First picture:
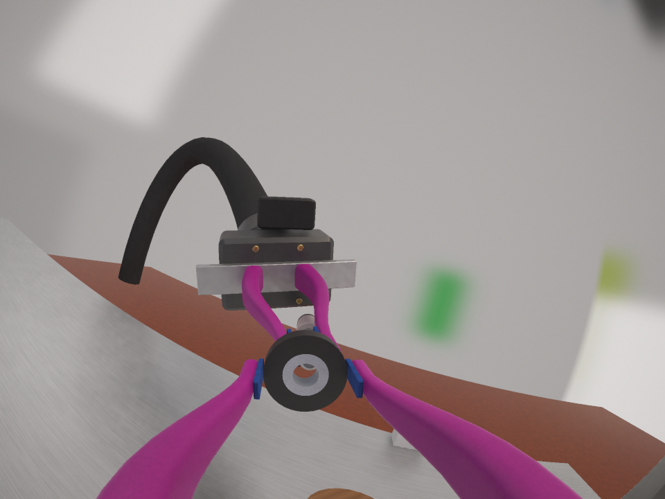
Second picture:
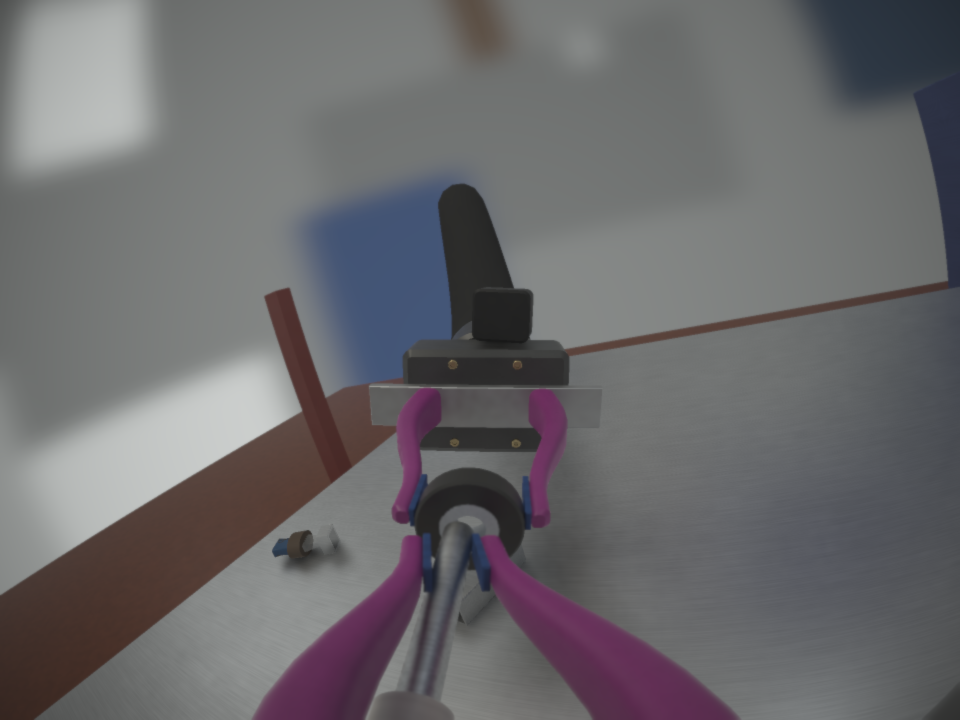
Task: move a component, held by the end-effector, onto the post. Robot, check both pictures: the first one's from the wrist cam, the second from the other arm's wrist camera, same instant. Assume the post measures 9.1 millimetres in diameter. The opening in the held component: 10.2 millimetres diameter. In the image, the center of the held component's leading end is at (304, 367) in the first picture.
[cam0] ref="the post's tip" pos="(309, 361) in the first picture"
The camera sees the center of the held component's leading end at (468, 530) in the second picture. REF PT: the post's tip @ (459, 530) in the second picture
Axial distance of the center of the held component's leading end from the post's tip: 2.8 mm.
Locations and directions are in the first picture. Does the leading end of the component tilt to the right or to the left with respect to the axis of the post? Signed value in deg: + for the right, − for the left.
-3

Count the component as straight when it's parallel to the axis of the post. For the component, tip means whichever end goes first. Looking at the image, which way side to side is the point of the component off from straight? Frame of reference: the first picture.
Left

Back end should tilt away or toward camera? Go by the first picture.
toward

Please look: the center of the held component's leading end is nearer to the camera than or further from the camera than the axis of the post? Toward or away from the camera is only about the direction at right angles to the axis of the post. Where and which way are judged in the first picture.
Further

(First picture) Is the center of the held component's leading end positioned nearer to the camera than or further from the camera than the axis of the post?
Further

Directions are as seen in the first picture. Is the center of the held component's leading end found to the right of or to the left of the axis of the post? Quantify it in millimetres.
2.4 mm left

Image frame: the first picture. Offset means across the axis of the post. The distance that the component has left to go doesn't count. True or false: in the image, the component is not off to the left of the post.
False
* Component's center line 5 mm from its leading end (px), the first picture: (305, 371)
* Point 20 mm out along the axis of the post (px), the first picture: (310, 376)
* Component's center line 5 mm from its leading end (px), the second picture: (470, 521)
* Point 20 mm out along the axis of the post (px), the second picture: (468, 493)
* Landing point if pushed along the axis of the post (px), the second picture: (467, 535)
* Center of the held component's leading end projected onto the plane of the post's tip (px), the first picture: (304, 365)

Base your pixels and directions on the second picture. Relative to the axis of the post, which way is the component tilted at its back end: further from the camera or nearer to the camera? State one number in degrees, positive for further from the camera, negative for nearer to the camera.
5
